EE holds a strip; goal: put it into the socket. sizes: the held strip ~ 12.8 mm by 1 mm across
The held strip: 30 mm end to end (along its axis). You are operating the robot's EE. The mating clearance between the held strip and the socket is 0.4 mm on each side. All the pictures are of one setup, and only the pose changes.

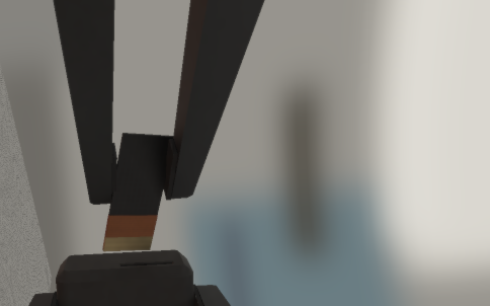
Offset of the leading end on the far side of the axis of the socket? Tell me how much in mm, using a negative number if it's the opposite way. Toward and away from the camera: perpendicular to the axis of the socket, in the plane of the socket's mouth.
-2
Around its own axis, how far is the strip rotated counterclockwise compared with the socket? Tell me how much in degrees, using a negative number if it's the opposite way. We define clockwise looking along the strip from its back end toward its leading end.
20
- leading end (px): (126, 249)
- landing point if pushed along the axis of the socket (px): (127, 266)
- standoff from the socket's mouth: 5 mm

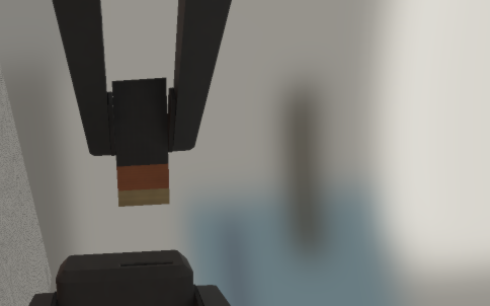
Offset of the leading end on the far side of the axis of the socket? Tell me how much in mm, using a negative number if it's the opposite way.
0
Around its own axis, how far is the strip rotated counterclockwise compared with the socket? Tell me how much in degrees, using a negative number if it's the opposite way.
0
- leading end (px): (144, 204)
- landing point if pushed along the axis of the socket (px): (146, 263)
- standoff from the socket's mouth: 16 mm

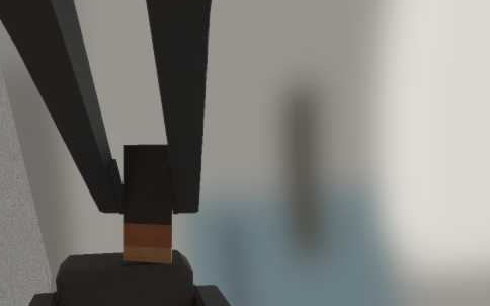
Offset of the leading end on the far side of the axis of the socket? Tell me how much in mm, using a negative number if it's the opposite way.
0
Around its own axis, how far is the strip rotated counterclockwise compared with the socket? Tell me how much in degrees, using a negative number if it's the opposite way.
-17
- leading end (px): (146, 261)
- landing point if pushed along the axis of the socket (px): (146, 263)
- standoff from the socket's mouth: 0 mm

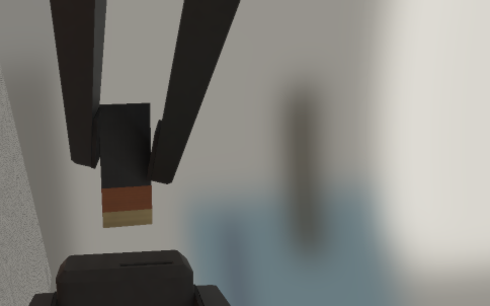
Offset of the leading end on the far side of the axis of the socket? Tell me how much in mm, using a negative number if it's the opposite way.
0
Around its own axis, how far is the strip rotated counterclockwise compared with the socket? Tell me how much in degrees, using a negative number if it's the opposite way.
12
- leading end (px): (127, 225)
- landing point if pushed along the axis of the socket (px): (129, 263)
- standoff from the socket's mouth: 10 mm

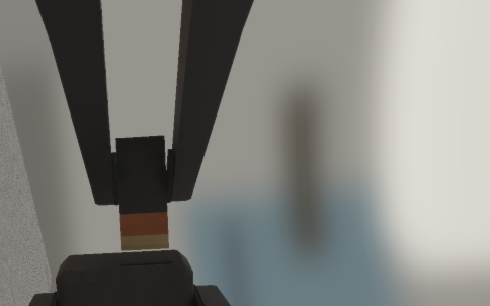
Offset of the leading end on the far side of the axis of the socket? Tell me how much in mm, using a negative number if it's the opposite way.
6
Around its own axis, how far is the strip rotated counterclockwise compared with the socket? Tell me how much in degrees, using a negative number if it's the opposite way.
0
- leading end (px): (145, 249)
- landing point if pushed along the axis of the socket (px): (145, 256)
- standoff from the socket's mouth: 2 mm

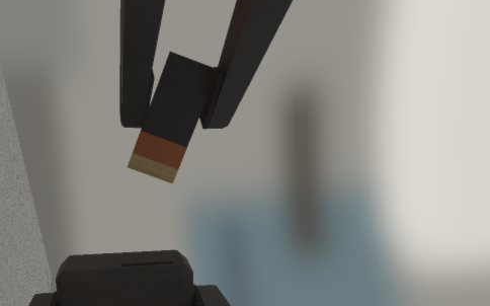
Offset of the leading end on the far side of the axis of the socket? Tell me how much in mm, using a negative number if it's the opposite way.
7
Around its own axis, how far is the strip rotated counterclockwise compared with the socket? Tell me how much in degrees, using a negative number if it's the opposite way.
-1
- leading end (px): (149, 175)
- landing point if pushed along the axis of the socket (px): (152, 254)
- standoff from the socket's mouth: 22 mm

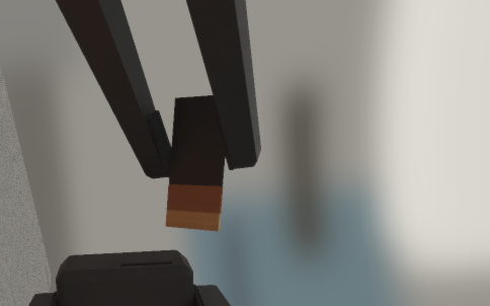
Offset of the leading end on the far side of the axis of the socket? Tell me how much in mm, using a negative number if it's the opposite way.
-9
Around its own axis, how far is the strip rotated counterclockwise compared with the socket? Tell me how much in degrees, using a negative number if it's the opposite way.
-31
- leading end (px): (191, 228)
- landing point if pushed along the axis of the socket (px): (192, 275)
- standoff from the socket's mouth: 11 mm

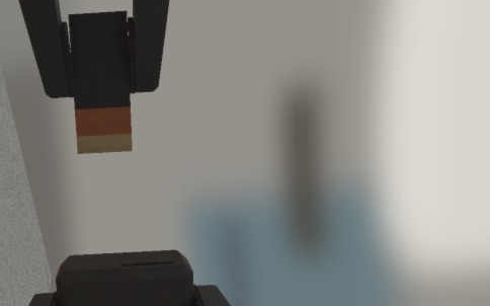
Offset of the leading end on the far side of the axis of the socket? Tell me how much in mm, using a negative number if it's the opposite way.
-5
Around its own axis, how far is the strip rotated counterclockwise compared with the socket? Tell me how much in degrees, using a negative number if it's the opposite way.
0
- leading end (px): (104, 152)
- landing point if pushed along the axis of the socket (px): (112, 271)
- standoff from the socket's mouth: 30 mm
